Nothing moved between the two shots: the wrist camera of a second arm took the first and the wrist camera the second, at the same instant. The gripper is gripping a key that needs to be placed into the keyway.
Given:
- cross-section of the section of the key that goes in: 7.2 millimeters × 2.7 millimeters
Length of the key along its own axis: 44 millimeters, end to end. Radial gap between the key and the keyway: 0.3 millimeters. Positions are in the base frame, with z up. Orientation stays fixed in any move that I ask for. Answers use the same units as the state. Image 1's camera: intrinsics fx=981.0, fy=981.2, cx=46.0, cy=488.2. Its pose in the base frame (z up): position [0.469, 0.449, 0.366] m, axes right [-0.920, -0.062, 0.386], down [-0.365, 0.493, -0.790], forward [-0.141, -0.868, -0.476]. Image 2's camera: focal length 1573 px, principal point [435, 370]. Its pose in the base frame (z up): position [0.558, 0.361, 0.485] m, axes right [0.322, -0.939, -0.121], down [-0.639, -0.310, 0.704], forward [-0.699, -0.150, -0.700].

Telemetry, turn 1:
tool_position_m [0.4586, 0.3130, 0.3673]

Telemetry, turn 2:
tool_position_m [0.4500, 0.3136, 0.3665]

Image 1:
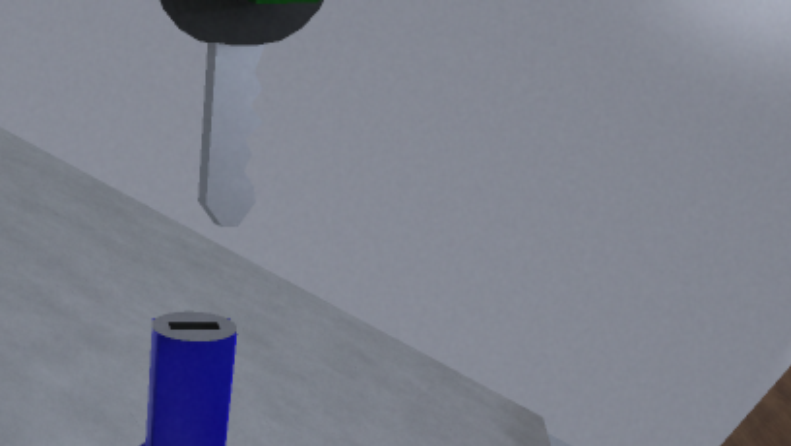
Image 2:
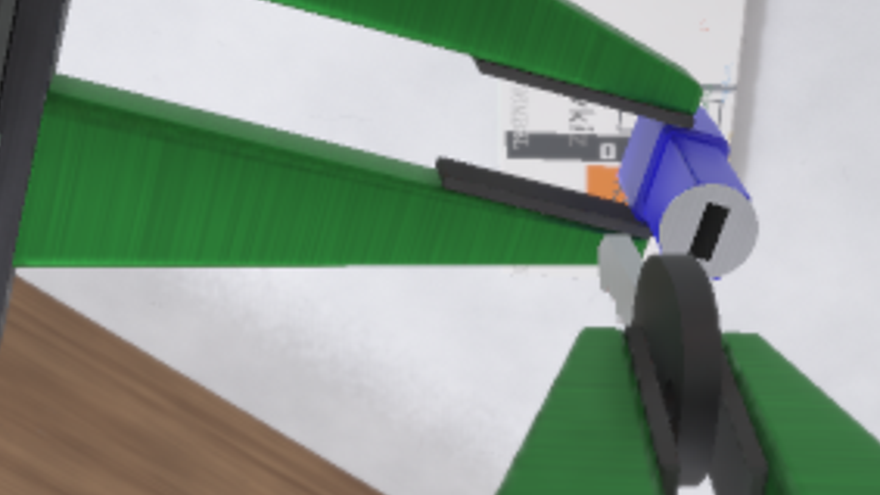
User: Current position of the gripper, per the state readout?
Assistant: [0.4500, 0.3136, 0.3665]

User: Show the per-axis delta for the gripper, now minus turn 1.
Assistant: [-0.0086, 0.0006, -0.0008]

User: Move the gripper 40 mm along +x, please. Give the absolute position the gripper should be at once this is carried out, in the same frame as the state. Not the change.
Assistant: [0.4900, 0.3136, 0.3665]
